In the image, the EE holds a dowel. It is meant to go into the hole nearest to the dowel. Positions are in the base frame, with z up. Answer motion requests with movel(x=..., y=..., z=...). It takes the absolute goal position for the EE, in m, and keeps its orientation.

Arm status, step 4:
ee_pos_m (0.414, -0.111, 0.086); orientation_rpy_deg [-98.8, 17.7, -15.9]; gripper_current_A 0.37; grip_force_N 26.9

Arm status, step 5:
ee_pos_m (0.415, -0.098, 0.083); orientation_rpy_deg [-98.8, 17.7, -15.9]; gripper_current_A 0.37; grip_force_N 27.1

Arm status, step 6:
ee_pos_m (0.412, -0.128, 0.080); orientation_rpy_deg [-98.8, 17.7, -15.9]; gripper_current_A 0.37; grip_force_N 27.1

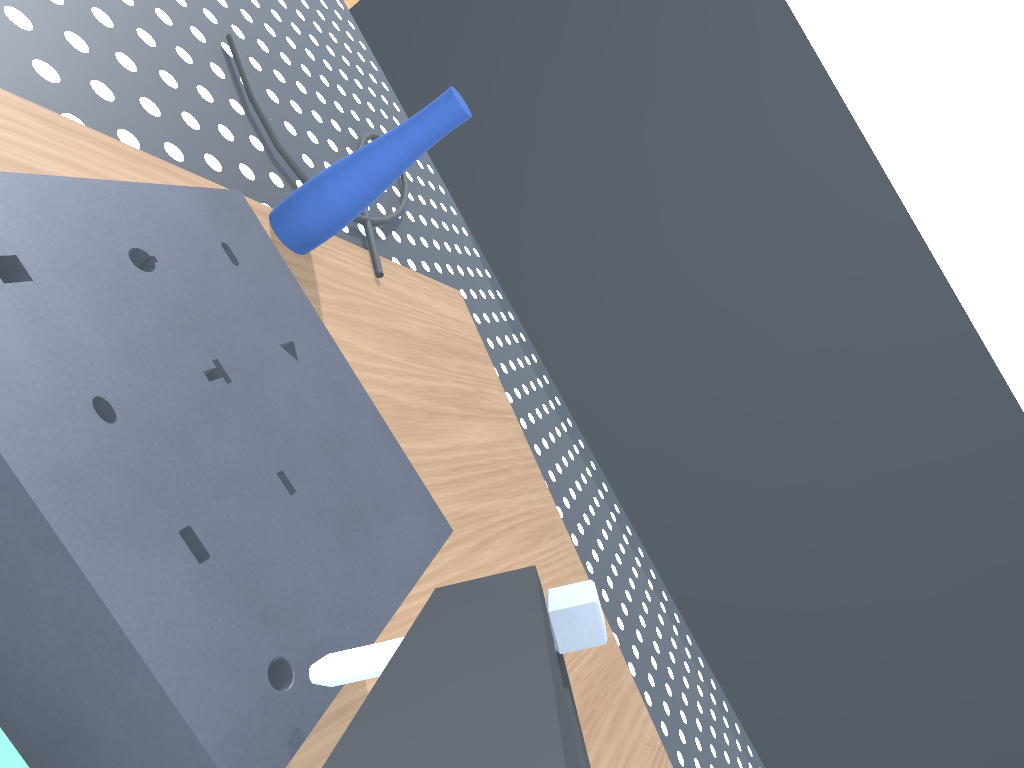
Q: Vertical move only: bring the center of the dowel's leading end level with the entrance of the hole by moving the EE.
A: movel(x=0.412, y=-0.128, z=0.074)
